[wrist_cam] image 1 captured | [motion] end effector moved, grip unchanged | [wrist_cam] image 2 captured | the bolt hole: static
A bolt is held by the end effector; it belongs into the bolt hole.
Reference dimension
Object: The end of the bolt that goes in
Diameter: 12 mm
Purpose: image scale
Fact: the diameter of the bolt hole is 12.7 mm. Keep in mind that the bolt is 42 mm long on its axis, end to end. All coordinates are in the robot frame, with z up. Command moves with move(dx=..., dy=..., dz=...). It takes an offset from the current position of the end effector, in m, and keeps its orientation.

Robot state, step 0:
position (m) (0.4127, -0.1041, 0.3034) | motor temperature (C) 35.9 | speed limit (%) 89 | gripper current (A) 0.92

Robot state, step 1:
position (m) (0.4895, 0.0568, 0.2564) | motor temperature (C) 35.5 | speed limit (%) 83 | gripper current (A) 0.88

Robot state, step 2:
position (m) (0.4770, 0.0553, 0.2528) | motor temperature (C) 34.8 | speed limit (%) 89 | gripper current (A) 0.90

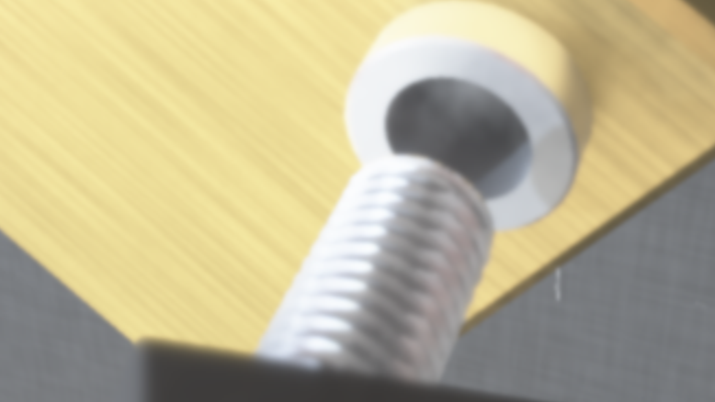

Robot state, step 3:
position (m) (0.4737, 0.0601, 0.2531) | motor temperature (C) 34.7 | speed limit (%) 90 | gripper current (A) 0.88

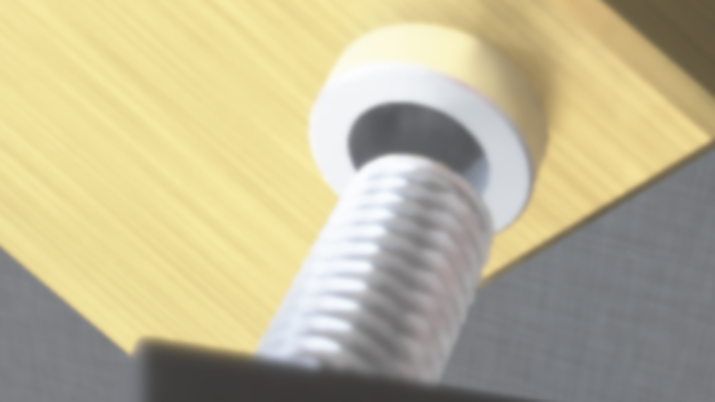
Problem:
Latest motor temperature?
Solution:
34.7 C
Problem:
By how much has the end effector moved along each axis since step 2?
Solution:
(-0.0033, 0.0048, 0.0003)
